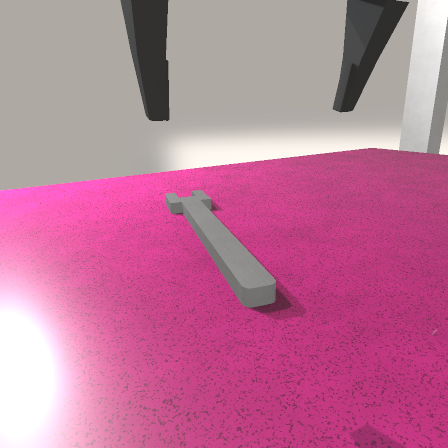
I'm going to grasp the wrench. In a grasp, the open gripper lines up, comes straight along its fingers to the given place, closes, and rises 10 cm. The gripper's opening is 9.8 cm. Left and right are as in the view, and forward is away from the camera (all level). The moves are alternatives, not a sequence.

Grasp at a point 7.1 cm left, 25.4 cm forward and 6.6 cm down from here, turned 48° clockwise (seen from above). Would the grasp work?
No.

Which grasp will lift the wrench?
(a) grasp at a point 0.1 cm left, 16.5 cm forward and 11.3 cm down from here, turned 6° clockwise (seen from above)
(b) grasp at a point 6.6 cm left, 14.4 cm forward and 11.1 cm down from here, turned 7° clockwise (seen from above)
(b)

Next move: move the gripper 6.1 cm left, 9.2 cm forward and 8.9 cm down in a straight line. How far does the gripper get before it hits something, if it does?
All the way

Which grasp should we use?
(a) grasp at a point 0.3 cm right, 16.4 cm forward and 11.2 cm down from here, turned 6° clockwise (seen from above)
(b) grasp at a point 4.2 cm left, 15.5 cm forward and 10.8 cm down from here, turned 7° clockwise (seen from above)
(b)

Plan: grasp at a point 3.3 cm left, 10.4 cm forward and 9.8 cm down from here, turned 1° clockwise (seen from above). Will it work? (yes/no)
no

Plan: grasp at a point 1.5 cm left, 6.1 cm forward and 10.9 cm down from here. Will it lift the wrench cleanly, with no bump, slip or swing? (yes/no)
no
